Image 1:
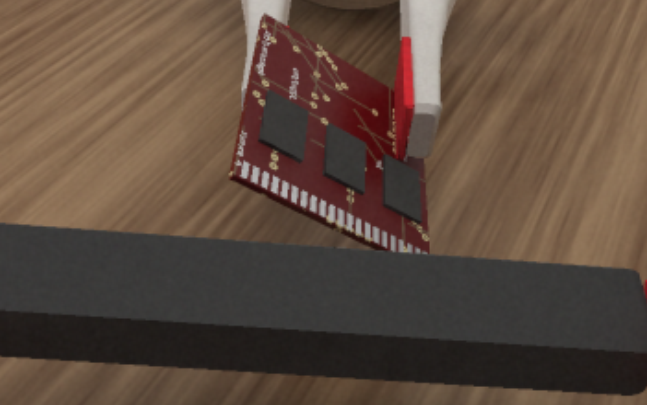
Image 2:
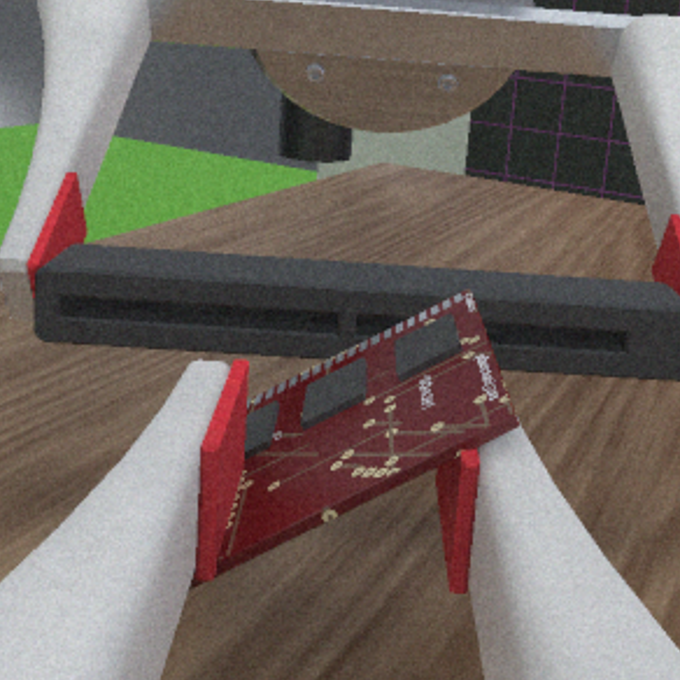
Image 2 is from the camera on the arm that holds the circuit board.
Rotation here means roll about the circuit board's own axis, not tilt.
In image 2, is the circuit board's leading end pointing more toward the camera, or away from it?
away

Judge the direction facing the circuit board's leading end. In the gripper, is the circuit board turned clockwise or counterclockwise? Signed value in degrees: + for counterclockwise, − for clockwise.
-32
